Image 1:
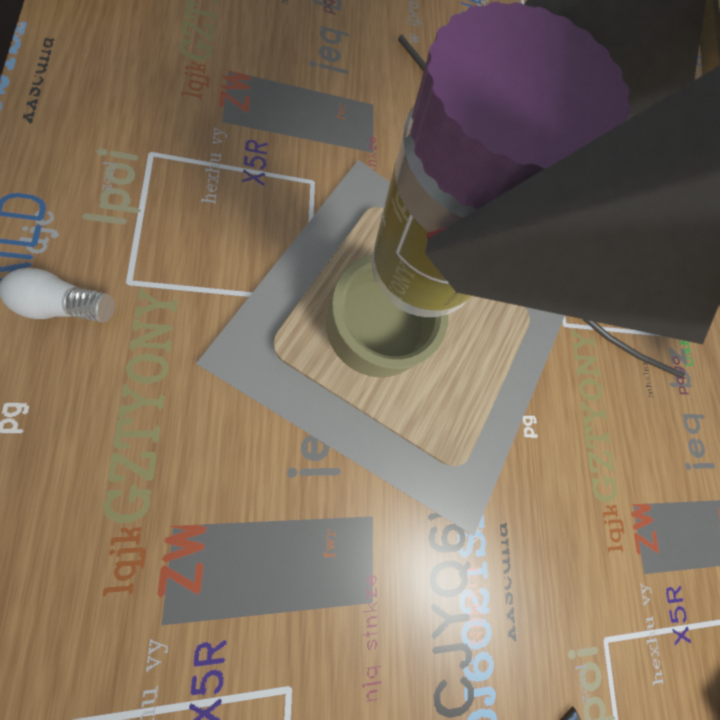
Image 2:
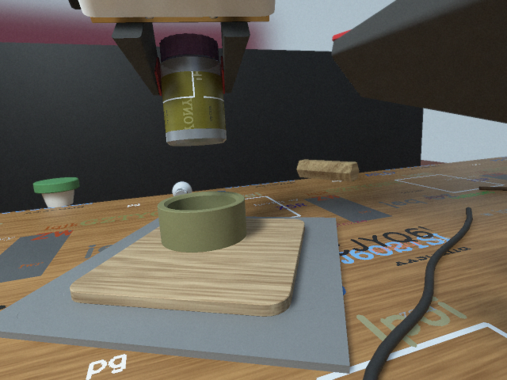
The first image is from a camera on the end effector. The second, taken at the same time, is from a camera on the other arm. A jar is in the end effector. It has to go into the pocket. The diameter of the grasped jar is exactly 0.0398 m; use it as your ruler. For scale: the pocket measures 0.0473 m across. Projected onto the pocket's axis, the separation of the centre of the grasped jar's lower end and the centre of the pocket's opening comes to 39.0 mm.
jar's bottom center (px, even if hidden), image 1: (423, 268)
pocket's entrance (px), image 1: (393, 308)
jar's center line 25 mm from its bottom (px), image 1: (448, 225)
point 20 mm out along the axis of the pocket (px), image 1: (407, 291)
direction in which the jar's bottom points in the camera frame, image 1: [-0.10, 0.23, 0.97]
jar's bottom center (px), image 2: (197, 143)
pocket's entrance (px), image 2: (202, 200)
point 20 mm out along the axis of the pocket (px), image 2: (199, 171)
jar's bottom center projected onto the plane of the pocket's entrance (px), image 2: (202, 199)
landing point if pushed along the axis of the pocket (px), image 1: (390, 307)

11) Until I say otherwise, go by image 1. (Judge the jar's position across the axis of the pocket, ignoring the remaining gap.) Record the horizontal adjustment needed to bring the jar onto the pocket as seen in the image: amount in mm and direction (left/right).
1.1 mm right

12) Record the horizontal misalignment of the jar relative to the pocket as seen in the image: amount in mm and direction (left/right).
1.1 mm left

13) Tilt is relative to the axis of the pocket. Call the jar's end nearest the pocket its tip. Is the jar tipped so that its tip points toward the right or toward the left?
Its tip points toward the right.

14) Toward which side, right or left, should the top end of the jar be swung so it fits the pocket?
right

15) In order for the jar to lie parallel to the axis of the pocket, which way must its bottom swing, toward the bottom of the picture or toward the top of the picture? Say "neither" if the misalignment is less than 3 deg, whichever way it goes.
neither

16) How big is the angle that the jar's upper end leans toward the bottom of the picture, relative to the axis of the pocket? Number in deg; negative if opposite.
-1

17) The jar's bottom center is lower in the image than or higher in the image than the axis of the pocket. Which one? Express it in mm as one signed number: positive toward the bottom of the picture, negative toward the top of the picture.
-0.3
